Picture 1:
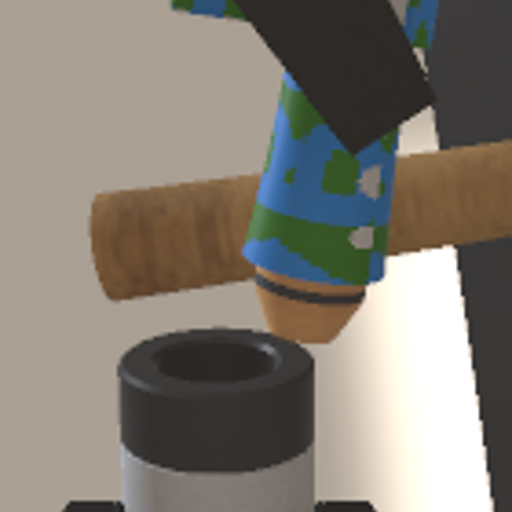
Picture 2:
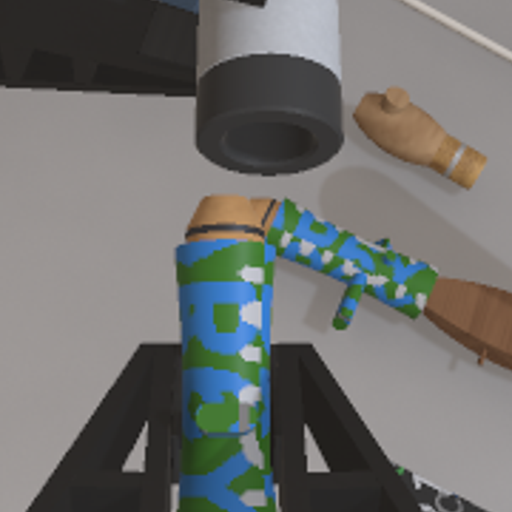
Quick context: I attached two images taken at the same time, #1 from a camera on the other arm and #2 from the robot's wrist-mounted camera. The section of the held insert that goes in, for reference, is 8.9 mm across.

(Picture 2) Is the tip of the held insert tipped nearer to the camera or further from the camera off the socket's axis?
Nearer

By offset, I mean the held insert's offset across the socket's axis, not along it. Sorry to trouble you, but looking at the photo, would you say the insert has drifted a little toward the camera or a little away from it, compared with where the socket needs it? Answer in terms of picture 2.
away

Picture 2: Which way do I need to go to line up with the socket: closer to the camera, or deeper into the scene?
Closer to the camera.

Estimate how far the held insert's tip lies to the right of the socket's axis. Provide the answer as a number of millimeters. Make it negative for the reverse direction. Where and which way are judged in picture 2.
-5.0

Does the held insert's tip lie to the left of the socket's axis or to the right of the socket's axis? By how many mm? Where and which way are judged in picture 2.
Left, 5.0 mm

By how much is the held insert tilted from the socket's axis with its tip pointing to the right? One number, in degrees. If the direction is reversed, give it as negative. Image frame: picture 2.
-1

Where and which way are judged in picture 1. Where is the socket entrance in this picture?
(216, 359)

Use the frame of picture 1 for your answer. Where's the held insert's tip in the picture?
(301, 333)

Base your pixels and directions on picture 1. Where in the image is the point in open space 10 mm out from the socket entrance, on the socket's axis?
(214, 245)

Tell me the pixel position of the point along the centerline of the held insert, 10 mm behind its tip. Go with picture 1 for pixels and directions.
(322, 214)

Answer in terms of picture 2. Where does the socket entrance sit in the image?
(269, 145)

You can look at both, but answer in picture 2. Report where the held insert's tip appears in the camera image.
(224, 200)

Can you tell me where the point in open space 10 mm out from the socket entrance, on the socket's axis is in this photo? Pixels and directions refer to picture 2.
(269, 227)

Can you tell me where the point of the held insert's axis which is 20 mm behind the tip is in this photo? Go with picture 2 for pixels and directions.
(225, 373)

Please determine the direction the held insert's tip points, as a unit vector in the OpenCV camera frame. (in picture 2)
[-0.01, -0.91, 0.42]

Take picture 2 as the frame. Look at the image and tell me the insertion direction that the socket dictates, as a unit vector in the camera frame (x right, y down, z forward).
[0.02, -0.82, 0.57]

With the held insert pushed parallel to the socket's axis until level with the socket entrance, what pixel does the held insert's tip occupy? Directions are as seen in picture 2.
(225, 170)

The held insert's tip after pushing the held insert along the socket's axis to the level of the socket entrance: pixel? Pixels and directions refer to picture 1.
(301, 376)

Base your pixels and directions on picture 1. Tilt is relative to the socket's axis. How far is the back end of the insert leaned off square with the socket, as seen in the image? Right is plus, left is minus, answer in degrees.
10°

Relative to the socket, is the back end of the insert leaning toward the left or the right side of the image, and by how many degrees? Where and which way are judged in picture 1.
Toward the right side, 10 degrees
